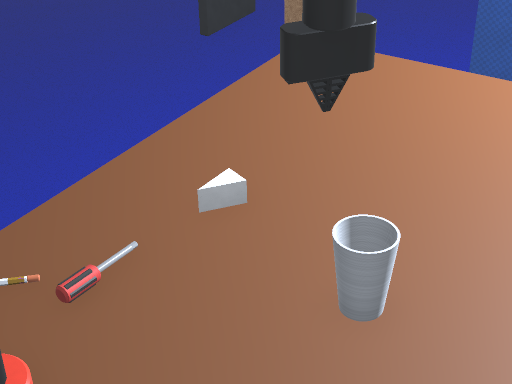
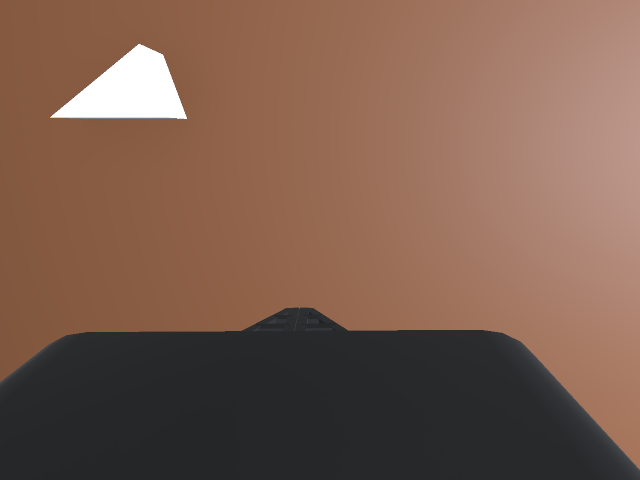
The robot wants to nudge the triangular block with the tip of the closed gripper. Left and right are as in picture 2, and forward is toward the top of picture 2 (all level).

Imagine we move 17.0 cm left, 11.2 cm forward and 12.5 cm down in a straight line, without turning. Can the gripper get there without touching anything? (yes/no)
yes
